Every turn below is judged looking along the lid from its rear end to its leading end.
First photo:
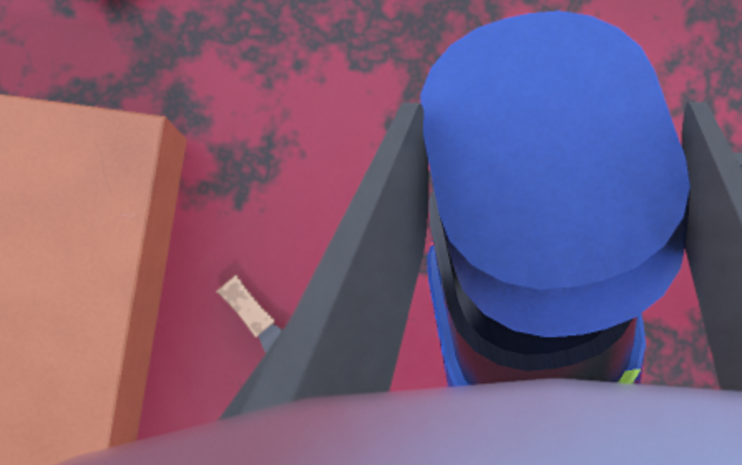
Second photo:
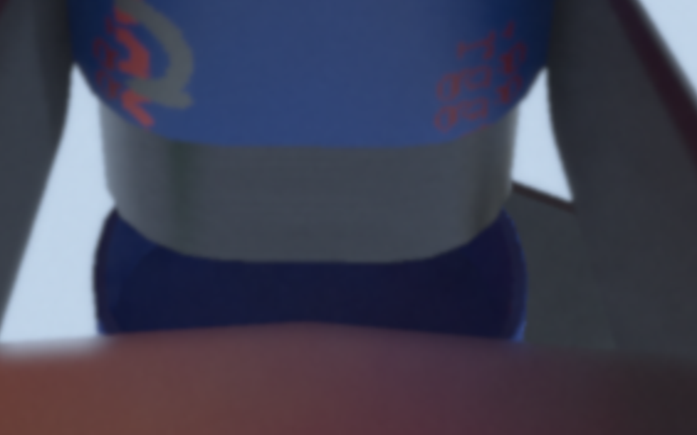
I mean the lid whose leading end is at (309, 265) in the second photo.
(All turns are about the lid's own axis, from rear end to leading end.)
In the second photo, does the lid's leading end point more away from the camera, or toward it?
toward
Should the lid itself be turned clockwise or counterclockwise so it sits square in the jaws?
clockwise
